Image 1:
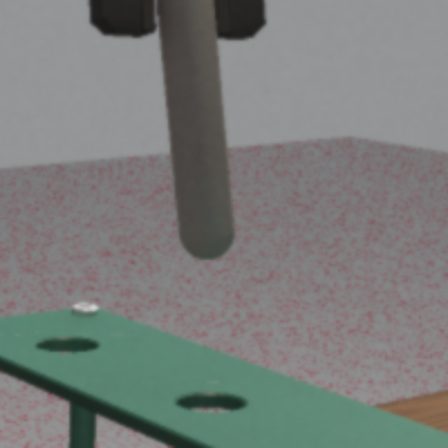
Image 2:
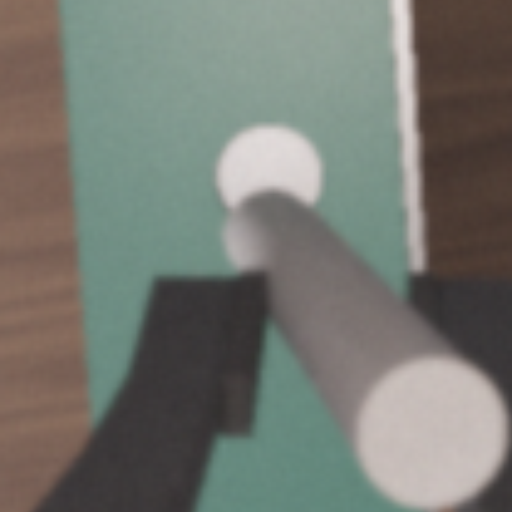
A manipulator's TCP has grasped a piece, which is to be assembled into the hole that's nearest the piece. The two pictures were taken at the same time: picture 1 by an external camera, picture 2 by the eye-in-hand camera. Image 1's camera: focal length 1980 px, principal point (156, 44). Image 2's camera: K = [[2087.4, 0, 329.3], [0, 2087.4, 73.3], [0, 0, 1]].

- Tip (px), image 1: (209, 258)
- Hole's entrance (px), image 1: (210, 401)
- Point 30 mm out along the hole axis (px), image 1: (215, 210)
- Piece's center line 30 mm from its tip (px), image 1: (191, 68)
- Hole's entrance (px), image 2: (269, 178)
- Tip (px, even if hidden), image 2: (265, 226)
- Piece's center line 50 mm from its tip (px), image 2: (351, 333)
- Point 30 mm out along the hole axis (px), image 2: (265, 222)
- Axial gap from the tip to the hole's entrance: 22.2 mm
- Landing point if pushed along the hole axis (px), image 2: (268, 194)
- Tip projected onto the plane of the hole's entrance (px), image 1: (206, 399)

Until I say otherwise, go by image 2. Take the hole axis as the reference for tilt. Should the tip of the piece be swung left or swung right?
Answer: It should be swung right.

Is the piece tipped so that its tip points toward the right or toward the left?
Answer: Its tip points toward the left.

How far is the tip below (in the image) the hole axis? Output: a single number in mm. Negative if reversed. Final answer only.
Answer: +1.6

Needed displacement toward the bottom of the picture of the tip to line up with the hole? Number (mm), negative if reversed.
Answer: -1.6
